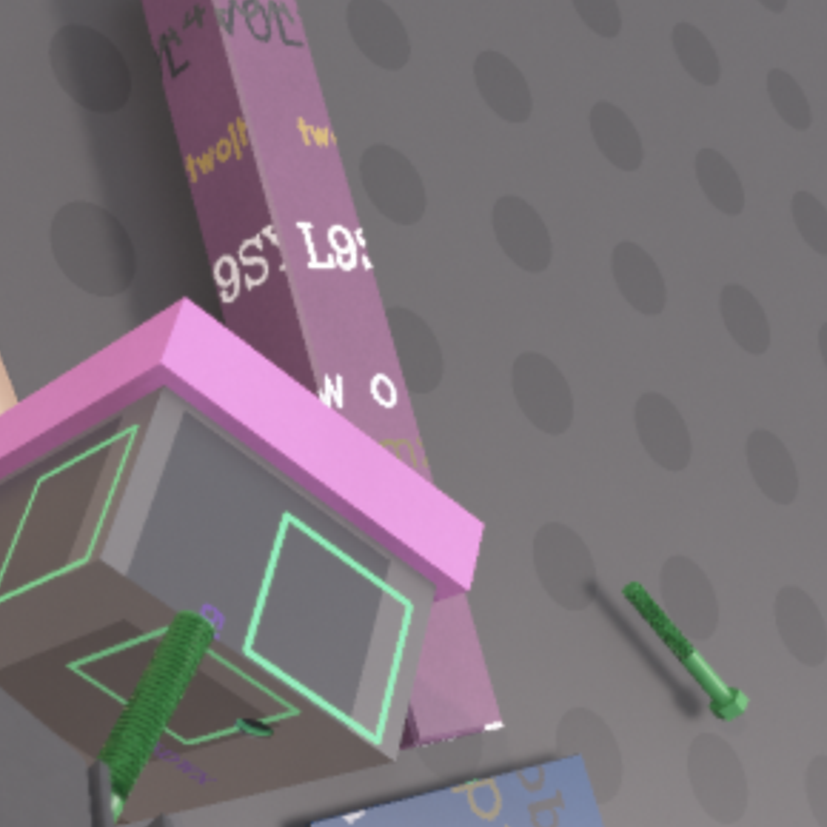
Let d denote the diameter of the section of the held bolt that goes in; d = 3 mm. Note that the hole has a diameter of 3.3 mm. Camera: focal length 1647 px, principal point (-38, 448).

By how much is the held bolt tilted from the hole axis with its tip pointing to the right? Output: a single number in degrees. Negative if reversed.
9
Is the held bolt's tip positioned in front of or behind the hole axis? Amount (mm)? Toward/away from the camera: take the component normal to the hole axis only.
in front, 36.5 mm
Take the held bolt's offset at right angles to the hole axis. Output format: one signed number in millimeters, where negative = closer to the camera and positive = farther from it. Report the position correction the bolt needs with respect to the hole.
36.5
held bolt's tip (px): (196, 623)
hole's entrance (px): (254, 729)
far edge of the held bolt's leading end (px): (193, 634)
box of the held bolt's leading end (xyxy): [175, 609, 216, 638]
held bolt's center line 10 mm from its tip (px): (130, 744)
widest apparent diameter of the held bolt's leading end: 46 px
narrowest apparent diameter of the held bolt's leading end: 22 px
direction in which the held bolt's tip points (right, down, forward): [0.49, -0.71, 0.50]
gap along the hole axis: 12.1 mm
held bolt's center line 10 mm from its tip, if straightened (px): (153, 755)
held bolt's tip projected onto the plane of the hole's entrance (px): (241, 480)
